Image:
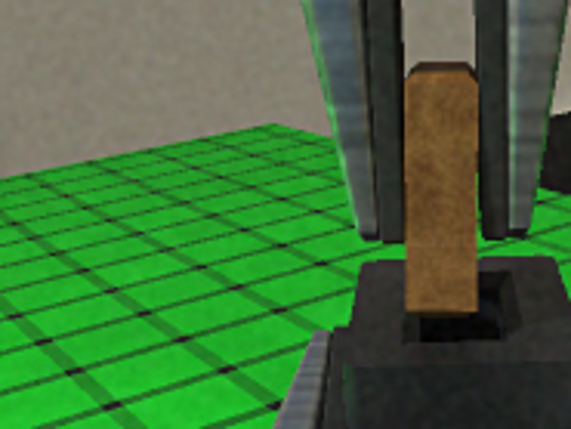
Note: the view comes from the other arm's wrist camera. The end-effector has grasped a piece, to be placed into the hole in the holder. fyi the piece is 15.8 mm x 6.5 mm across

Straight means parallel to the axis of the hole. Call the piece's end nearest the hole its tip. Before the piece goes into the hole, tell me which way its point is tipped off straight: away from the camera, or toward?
Toward
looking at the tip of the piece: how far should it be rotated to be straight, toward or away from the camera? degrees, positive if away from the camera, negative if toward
+3°
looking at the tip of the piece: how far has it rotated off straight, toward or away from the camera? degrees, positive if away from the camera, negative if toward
-3°
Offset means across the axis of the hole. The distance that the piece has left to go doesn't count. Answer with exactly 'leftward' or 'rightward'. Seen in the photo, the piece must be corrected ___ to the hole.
rightward
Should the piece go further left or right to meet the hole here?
right
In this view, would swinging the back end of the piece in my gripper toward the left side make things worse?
No
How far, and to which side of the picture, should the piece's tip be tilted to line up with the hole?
2° to the right
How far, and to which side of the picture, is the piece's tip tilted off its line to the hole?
2° to the left
